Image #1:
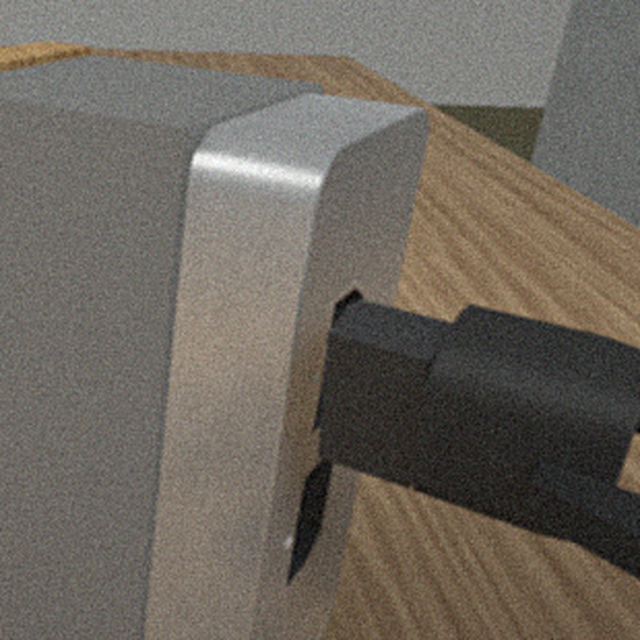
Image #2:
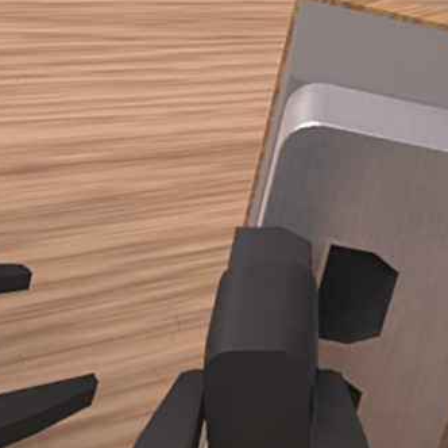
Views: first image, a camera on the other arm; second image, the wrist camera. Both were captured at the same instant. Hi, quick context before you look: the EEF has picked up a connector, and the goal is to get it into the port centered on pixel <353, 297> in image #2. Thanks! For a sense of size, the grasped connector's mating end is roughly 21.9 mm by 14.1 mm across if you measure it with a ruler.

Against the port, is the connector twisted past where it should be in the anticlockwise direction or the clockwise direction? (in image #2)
anticlockwise

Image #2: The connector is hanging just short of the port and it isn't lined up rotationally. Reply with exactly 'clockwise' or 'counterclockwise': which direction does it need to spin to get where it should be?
clockwise

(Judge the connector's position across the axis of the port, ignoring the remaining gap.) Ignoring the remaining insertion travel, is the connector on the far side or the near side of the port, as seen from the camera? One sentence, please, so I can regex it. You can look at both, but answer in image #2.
It is on the near side.

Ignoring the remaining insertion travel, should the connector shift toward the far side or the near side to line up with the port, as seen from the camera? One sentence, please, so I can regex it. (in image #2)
It should shift toward the far side.

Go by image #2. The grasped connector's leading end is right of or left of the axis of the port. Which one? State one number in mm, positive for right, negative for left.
-15.5

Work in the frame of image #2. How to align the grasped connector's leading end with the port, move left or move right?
right
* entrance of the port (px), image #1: (339, 355)
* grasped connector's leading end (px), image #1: (341, 370)
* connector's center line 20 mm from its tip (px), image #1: (492, 414)
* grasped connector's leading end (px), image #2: (275, 275)
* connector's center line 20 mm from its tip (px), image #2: (266, 346)
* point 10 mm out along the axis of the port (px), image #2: (354, 330)
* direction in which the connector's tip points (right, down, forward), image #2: [0.00, -0.34, 0.94]
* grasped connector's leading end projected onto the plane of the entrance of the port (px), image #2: (277, 258)
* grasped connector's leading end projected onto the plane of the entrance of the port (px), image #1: (303, 359)

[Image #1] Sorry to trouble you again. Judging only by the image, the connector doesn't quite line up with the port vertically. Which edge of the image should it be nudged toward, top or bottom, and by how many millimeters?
Top, 2.0 mm
